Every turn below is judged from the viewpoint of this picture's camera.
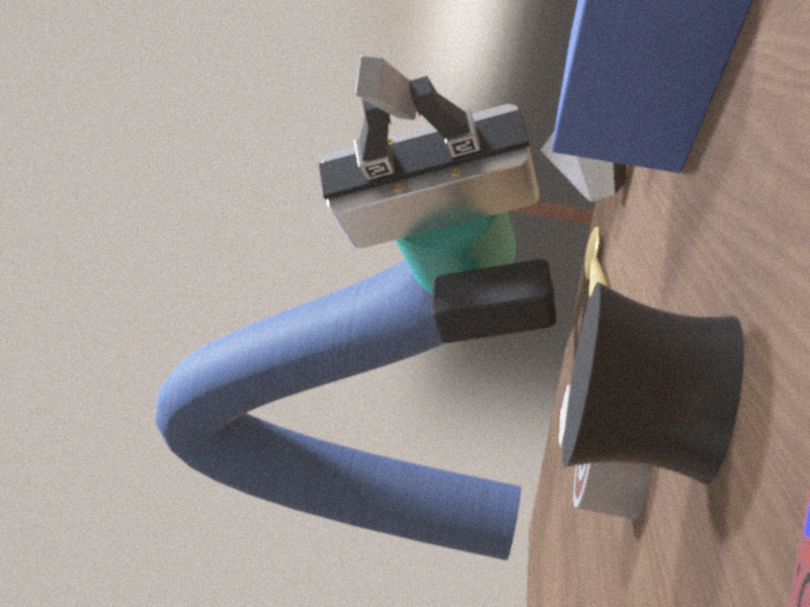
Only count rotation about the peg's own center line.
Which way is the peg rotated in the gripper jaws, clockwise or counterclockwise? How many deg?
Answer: 23 deg clockwise
